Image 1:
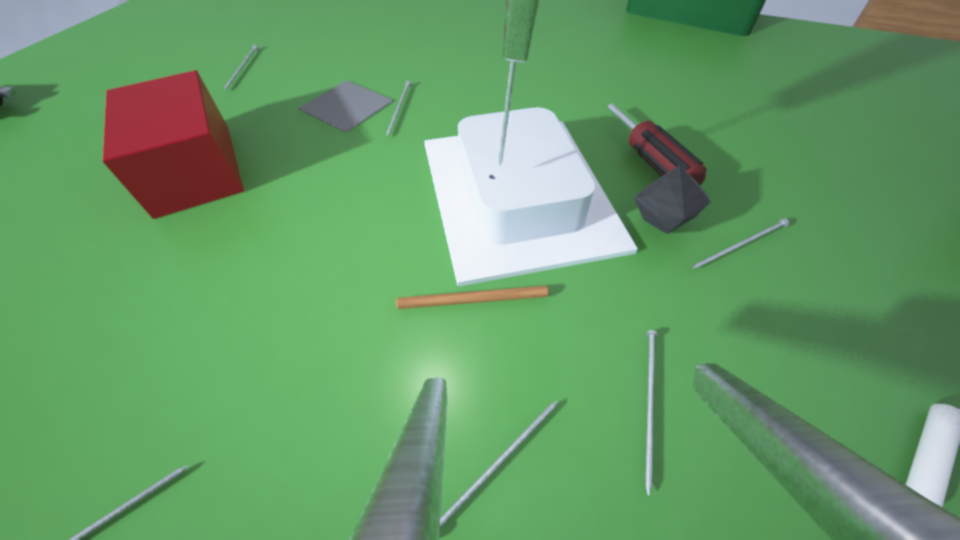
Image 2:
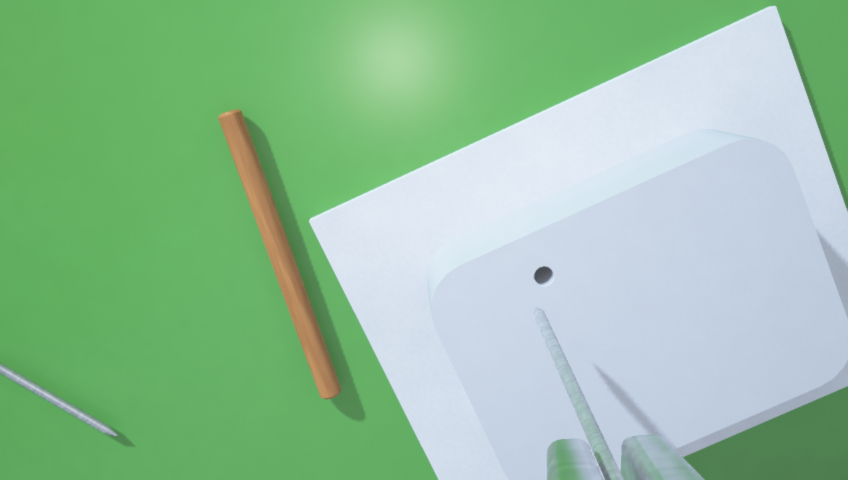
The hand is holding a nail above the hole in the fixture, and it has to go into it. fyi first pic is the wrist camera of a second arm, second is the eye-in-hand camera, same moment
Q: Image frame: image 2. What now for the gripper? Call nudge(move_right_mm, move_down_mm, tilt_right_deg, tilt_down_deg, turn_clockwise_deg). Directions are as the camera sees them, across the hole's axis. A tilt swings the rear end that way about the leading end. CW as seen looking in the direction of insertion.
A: nudge(3.1, -3.9, 0, -4, 0)
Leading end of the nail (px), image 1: (499, 166)
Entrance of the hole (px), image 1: (492, 176)
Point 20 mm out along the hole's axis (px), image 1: (493, 143)
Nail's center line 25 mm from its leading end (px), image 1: (505, 121)
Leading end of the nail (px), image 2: (536, 307)
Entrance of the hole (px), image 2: (544, 276)
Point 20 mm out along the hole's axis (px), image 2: (563, 304)
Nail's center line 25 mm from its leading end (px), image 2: (560, 362)
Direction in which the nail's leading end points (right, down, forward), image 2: [-0.04, -0.29, 0.96]
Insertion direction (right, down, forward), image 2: [-0.04, -0.21, 0.98]
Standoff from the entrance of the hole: 9.4 mm
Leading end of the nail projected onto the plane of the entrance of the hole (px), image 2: (528, 294)
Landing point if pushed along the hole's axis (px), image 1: (499, 181)

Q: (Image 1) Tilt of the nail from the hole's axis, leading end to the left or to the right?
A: Left

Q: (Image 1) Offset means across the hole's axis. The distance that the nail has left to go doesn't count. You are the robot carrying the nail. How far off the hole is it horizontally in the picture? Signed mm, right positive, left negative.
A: +3.3 mm

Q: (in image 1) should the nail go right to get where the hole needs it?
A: no

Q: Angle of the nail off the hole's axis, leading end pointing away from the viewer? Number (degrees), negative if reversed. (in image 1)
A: +1

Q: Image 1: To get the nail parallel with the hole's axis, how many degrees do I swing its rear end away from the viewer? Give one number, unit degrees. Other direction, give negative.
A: +1
